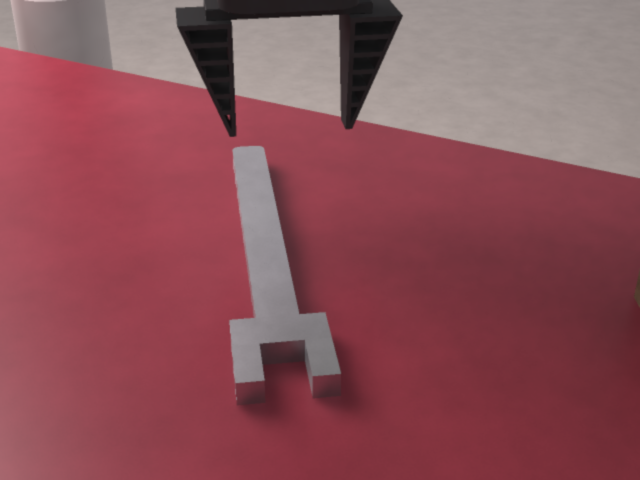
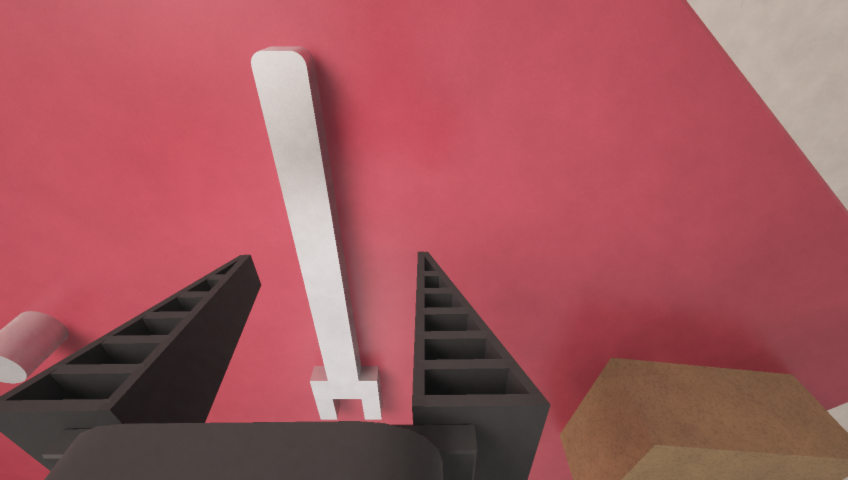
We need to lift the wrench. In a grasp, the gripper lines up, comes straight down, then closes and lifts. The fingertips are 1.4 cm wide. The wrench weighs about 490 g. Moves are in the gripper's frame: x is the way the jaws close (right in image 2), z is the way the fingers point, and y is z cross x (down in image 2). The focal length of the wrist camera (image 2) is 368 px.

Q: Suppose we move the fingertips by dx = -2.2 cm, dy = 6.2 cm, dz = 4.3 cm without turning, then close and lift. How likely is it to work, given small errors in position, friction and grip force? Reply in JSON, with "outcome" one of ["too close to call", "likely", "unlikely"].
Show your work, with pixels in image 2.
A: Open fingertips: (276, 308) and (383, 306)
Their height above the table: 0.8 cm
Way in: clear.
The fingers overlap it by 0.4 cm from their tips.
Width at the pads: 1.9 cm
Once gripped, the pads press on it head-on.
Weight: about 490 g
Center of mass: (331, 305), 0.0 cm horizontally from the middle of where it's gripped
The pads can hold that.
Answer: {"outcome": "likely"}

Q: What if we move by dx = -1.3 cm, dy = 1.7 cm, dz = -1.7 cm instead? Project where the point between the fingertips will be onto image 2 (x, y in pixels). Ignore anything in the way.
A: (299, 335)

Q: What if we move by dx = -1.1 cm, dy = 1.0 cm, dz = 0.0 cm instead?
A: (313, 289)

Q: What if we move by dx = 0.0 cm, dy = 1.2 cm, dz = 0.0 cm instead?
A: (342, 293)

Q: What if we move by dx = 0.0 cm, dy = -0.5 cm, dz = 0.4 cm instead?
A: (336, 251)
